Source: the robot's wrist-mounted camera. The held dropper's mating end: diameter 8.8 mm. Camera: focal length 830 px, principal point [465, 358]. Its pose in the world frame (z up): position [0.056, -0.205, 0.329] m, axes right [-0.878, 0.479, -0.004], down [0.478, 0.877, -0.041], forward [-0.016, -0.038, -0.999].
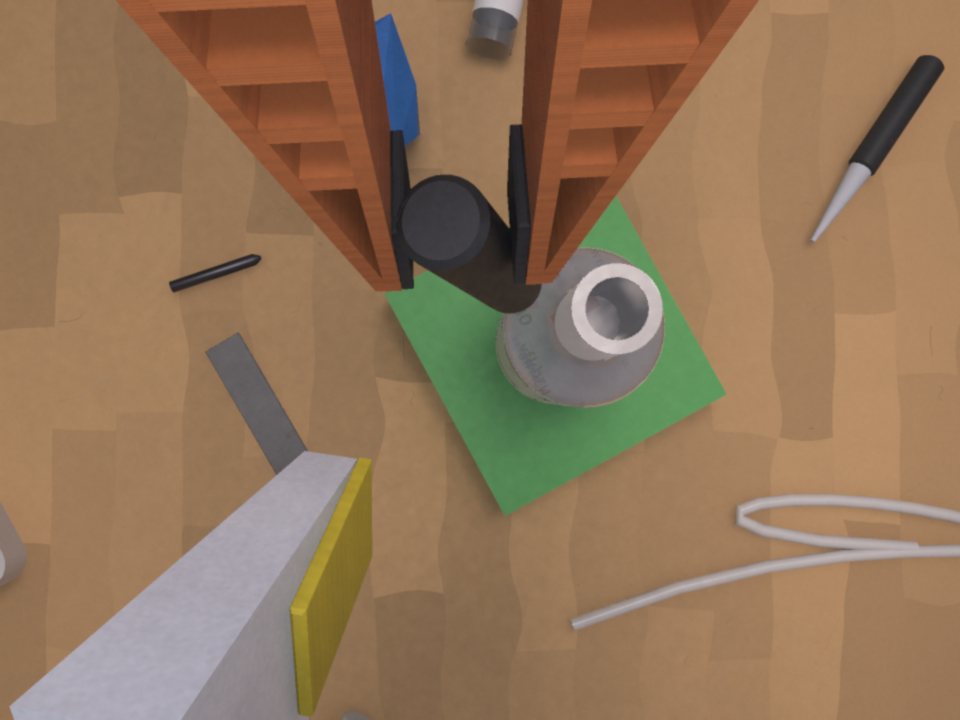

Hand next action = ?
Swing the held dropper's tail end 12° to the right, pivoting on its leading end. Shift the held dropper 17.6 mm to the right. Then slide it straight in.

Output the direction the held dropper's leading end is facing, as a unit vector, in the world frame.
[-0.18, 0.10, -0.98]

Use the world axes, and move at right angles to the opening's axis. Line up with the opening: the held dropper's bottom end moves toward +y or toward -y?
+y

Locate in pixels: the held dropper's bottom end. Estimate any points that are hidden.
[535, 304]

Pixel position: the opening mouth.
[617, 308]

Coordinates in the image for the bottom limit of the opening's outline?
[617, 340]

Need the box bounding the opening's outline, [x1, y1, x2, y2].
[585, 277, 648, 340]

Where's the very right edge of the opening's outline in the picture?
[648, 308]

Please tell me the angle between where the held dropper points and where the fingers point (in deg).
23°

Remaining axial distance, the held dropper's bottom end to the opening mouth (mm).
Hard to tell when looking along the axis: probably 0 to 9 mm. A look from the side would help.

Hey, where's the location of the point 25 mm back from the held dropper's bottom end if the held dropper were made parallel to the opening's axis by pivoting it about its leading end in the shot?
[546, 289]

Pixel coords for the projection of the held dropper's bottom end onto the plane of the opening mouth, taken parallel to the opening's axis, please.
[535, 305]
